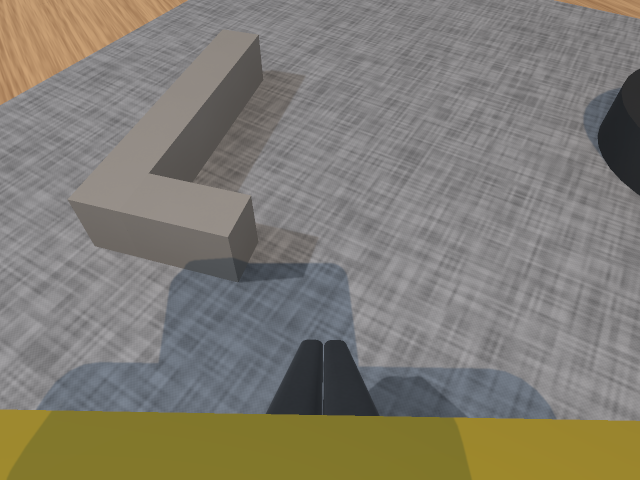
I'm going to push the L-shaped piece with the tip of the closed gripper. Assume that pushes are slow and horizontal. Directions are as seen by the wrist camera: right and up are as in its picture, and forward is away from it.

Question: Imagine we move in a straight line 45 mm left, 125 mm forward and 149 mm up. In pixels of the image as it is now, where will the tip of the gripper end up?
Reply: [239, 31]

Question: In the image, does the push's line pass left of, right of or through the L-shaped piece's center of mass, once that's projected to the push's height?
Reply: Right of it

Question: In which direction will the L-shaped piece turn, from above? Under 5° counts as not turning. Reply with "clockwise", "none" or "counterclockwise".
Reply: counterclockwise
